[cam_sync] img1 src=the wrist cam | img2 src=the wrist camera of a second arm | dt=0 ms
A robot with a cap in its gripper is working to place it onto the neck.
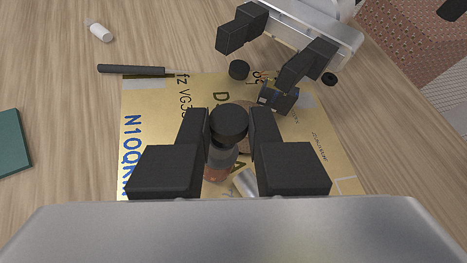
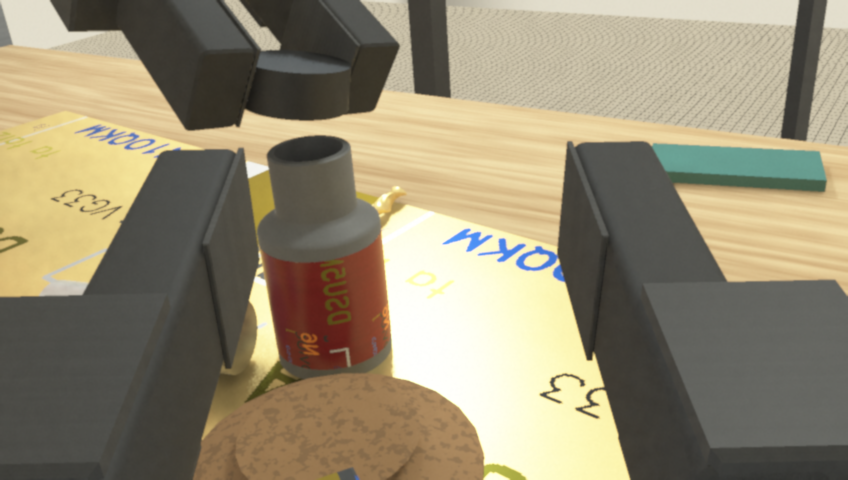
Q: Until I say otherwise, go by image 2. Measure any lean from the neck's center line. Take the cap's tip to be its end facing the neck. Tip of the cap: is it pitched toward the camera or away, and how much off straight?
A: Toward, 2.2°
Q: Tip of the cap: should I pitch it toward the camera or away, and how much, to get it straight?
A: Away, 2.2°
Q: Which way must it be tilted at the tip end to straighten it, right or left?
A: right
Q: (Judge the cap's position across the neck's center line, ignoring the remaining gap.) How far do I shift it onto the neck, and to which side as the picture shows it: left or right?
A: 2.0 mm to the right
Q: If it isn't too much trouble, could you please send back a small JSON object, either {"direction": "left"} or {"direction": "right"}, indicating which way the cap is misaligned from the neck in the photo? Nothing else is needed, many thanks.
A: {"direction": "left"}
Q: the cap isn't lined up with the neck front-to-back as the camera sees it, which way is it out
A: forward, toward the camera
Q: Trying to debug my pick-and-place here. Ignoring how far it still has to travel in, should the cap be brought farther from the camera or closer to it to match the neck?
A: Farther
